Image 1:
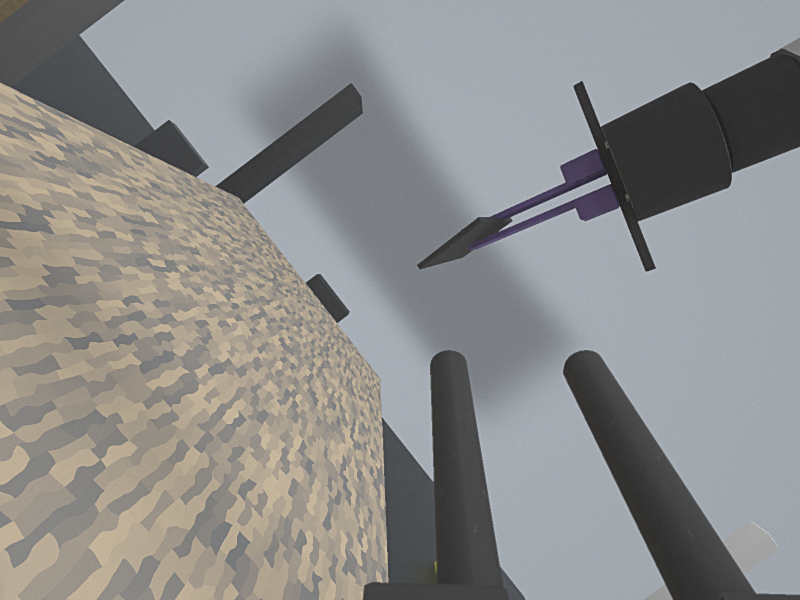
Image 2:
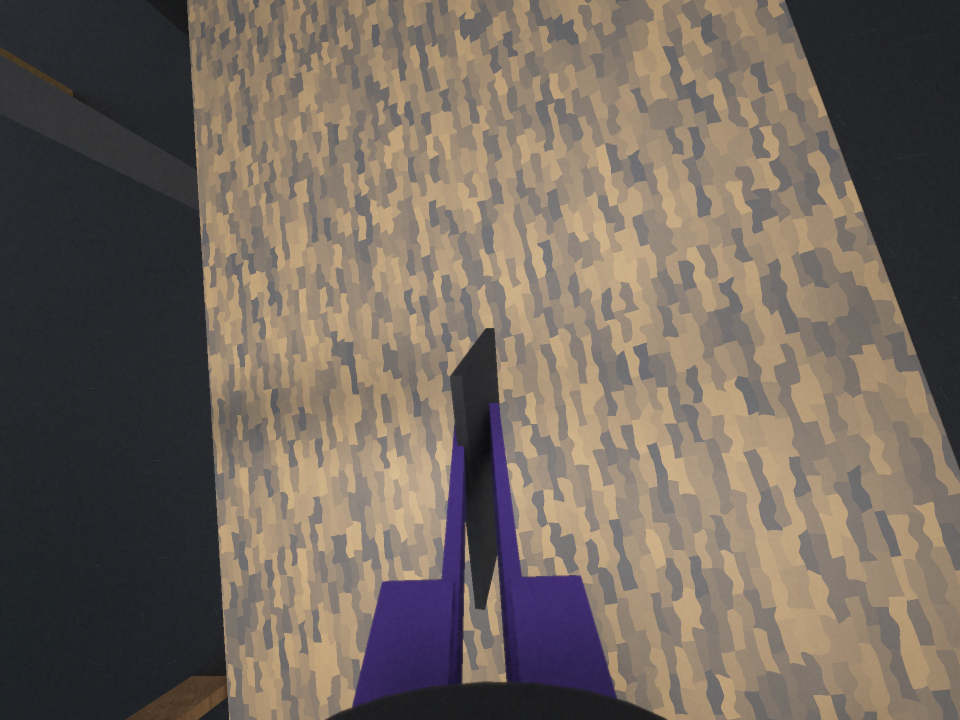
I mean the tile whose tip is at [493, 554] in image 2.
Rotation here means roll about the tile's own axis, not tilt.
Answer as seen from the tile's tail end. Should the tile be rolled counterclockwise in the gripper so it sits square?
yes
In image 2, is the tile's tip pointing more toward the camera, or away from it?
away
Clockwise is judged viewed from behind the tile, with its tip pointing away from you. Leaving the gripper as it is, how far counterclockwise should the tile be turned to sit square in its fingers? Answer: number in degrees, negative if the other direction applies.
14
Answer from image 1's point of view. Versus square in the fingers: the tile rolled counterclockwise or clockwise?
counterclockwise
